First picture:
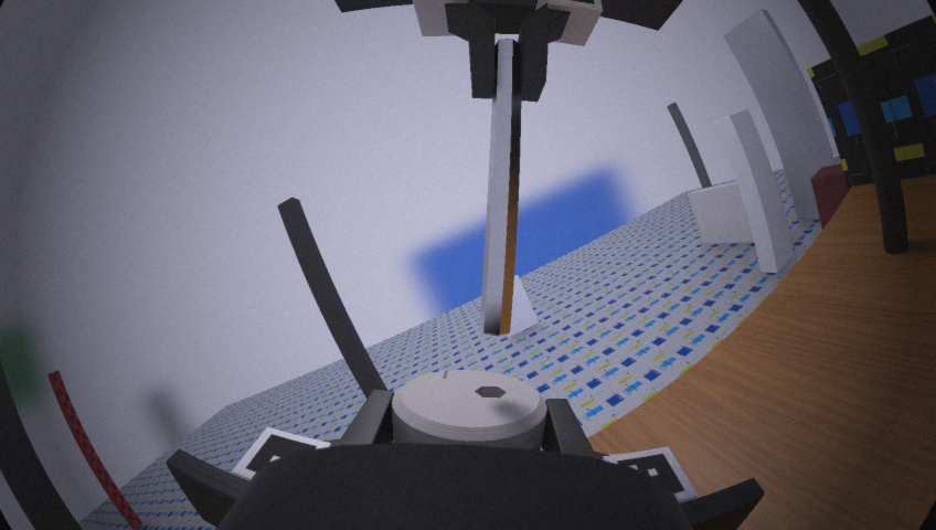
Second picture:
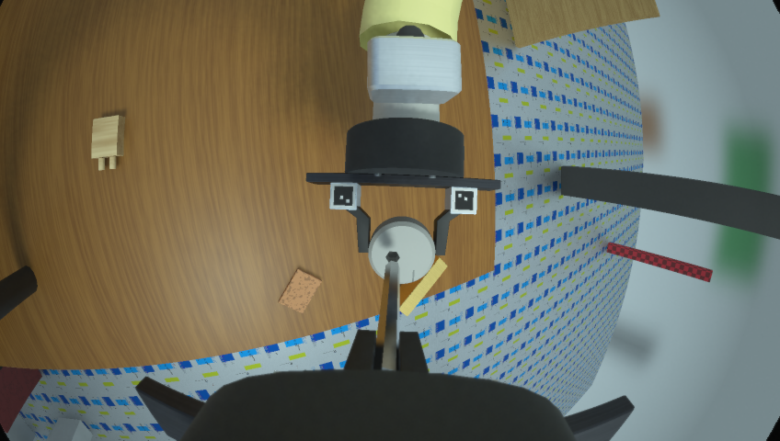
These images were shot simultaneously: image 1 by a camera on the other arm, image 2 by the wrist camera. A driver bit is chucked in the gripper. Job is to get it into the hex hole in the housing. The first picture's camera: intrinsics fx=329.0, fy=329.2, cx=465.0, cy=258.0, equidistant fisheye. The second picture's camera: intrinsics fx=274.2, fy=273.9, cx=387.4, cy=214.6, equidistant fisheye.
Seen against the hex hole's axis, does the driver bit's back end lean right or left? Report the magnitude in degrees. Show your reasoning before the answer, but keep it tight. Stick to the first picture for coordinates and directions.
Tip at (494, 332)
50 mm back along its center line: (505, 147)
If it were straight, that would be at (501, 147)
The difference has a component of 3.3 px right
At about 3.68 px/mm, that's 3.3 / 3.68 = 0.9 mm
Its back end leans asin(0.9 / 50) = 1° that way, so its tip points left
Answer: right, 1 degree

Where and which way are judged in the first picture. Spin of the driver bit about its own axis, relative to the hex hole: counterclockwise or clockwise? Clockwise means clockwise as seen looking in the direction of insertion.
clockwise
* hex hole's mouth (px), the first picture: (490, 391)
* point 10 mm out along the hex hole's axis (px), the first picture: (492, 359)
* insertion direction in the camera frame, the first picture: [-0.04, 1.00, 0.01]
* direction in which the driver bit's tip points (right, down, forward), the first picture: [-0.06, 1.00, 0.02]
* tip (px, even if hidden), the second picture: (392, 266)
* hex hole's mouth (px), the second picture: (392, 257)
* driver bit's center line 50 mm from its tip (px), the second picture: (389, 315)
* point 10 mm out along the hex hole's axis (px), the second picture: (392, 263)
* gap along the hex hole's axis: 17.9 mm
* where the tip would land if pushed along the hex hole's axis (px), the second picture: (392, 255)
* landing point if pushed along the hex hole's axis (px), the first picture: (490, 393)

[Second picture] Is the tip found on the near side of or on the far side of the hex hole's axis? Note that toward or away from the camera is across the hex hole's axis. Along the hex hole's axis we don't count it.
near side

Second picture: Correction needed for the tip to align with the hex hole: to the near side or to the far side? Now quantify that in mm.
far side, 1.3 mm

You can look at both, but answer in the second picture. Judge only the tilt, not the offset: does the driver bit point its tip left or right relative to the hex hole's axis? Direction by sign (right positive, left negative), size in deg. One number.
+1
